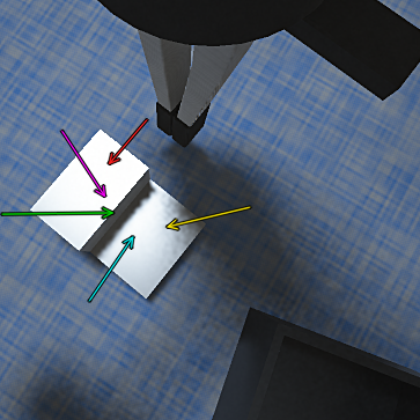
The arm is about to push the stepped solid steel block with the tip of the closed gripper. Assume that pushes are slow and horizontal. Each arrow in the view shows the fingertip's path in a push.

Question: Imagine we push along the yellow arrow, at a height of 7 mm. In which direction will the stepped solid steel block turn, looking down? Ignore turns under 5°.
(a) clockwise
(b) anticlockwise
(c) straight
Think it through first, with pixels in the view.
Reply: The push goes from (249, 207) to (167, 226).
In the view, it goes mostly left.
The center of mass is at (114, 209).
The push's line passes below the center of mass.
Pushing left, below the center of mass, turns it clockwise.
Answer: a
